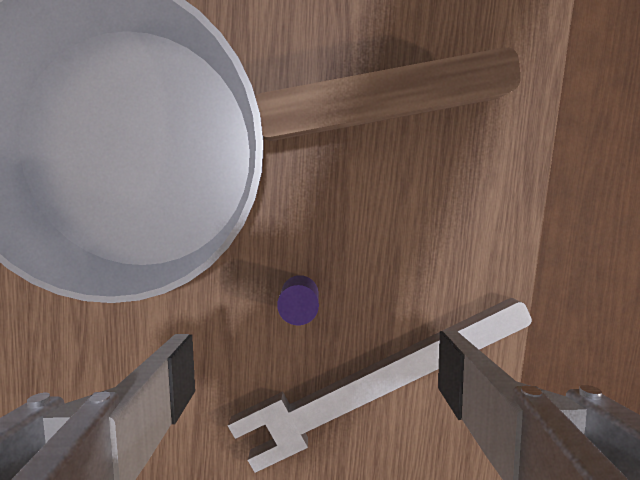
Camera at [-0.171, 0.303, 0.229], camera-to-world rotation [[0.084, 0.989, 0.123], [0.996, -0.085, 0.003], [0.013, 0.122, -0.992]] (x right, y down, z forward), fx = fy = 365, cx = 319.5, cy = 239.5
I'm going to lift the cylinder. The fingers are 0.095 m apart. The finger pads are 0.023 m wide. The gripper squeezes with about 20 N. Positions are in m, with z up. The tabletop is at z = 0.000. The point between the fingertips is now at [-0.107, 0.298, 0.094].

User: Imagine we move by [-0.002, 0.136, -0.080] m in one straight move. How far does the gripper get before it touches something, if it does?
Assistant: All the way

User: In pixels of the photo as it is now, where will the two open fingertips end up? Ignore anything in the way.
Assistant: [461, 280] and [616, 278]

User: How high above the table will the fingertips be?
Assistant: 0.014 m

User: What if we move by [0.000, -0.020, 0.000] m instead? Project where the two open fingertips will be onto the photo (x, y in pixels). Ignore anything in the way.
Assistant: [143, 367] and [388, 364]

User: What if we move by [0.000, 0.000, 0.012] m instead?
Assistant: [183, 378] and [449, 374]

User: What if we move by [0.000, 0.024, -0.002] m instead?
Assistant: [255, 355] and [496, 352]

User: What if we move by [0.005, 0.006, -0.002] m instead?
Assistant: [211, 372] and [451, 369]
